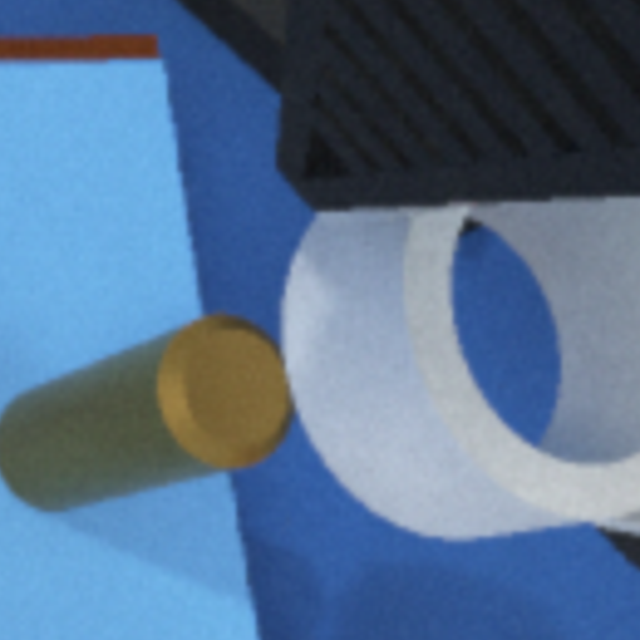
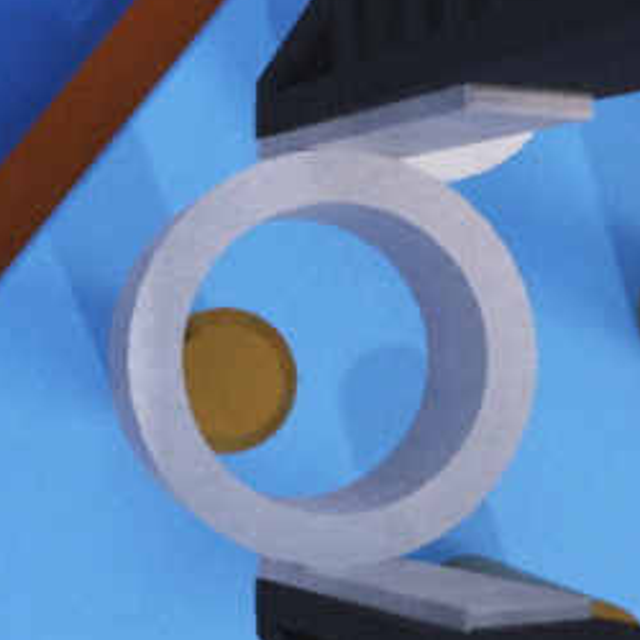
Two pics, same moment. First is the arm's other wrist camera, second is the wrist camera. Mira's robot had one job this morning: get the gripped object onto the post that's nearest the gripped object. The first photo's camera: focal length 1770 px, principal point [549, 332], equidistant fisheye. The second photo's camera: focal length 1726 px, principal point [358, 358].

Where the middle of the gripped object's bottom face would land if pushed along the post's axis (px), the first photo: [251, 407]
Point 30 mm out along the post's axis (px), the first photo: [393, 337]
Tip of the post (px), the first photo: [237, 387]
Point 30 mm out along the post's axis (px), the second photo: [277, 385]
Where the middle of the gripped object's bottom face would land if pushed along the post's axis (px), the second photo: [231, 358]

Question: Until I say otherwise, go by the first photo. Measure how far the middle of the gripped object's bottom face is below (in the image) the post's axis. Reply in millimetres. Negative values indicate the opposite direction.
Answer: +2.4

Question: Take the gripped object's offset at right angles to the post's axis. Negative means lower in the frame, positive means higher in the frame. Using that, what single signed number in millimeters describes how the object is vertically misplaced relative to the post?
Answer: -2.4 mm

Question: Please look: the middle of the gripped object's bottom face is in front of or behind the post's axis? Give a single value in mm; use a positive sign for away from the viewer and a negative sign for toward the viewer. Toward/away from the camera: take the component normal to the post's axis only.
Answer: +0.9

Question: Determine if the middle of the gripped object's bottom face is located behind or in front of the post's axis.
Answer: Behind
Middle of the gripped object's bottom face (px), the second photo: [293, 358]
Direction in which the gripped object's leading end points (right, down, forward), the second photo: [-0.23, 0.00, 0.97]
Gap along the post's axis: 36.1 mm
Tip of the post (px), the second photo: [228, 381]
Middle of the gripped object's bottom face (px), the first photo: [447, 348]
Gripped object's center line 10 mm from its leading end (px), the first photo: [516, 327]
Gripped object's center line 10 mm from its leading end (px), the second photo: [316, 358]

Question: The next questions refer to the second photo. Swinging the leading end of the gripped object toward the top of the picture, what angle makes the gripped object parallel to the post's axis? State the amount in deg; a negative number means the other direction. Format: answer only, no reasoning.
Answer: 0

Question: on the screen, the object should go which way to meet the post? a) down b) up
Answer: a

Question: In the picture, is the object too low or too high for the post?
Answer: It's too high in the picture.
